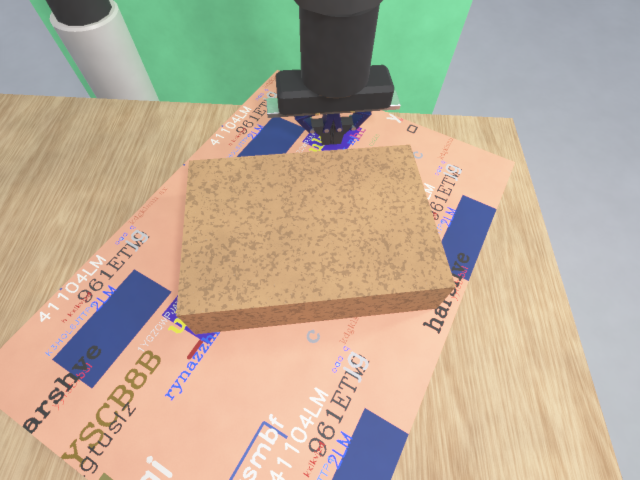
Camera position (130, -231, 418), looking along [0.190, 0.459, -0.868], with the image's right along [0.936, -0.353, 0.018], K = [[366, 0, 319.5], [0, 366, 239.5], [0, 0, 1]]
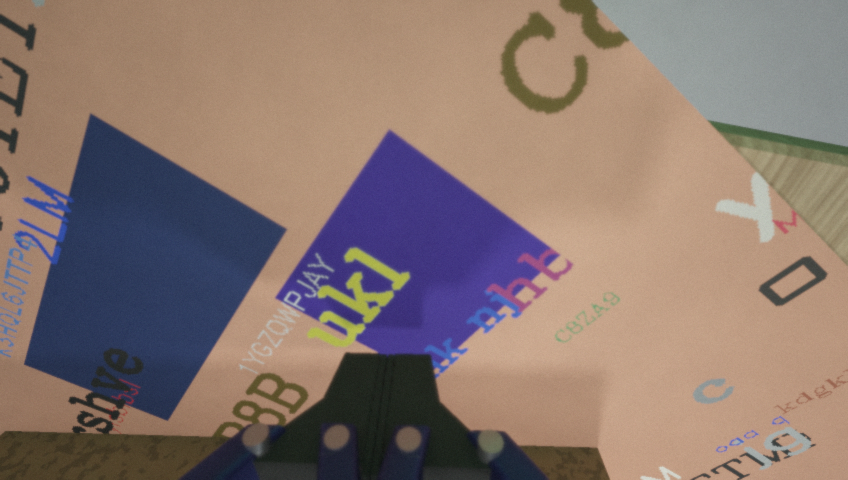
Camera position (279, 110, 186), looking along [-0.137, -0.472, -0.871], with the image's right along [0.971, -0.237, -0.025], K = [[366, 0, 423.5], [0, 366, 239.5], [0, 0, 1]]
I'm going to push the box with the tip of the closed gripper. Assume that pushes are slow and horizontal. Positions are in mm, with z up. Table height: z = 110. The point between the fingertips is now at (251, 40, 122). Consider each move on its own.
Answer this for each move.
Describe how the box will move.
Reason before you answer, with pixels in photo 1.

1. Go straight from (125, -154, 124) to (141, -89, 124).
Center of mass: (310, 233)
Path: (272, 347) to (268, 270)
Looking along the push, its line passes 39 mm left of the center of mass.
Pushing on the left turns it clockwise.
Answer: It slides, and turns clockwise by about 10° (seen from above).

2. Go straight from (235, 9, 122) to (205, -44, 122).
Center of mass: (310, 233)
Path: (327, 164) to (318, 211)
Looking along the push, its line passes 3 mm left of the center of mass.
That leaves almost no lever to turn it.
Answer: It slides along with almost no turn.

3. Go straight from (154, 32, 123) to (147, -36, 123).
Center of mass: (310, 233)
Path: (246, 168) to (258, 221)
Looking along the push, its line passes 43 mm right of the center of mass.
Pushing on the right turns it counterclockwise.
Answer: It slides, and turns counterclockwise by about 10° (seen from above).
